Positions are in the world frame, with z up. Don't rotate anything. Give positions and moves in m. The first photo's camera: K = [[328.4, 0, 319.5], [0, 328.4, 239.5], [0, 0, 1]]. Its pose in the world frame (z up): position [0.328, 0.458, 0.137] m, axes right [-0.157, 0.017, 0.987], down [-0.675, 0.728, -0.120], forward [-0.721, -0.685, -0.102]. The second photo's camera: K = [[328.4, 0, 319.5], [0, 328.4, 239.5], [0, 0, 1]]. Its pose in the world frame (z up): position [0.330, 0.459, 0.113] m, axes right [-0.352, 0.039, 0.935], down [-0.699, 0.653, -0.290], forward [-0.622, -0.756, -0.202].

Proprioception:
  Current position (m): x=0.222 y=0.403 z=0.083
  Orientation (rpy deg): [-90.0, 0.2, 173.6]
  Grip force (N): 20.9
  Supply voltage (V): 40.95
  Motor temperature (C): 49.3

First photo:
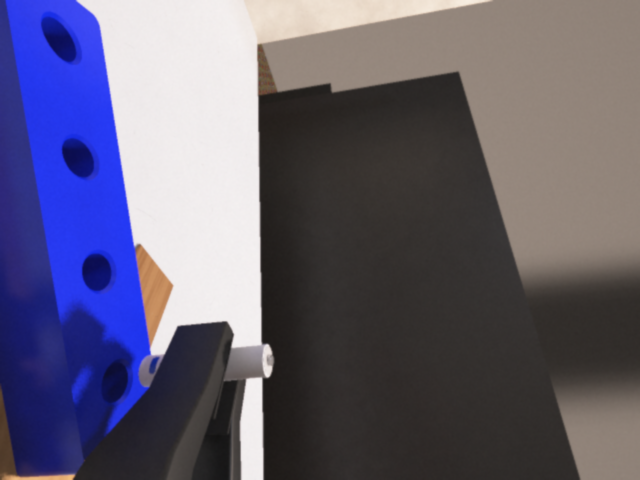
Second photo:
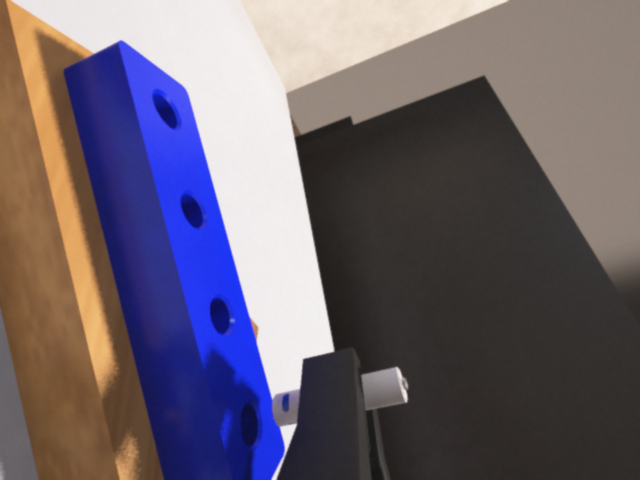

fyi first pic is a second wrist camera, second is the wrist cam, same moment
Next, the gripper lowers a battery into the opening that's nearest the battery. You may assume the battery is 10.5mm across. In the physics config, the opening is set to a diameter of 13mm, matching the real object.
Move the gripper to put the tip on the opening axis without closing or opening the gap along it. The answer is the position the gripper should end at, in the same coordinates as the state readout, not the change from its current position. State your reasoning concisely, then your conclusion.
Now at x=0.222 y=0.403 z=0.083
Move by x=0.001 y=0.003 z=0.000
x: 0.222 + 0.001 = 0.223
y: 0.403 + 0.003 = 0.406
z: 0.083 + 0.000 = 0.083
Final answer: x=0.223 y=0.406 z=0.083
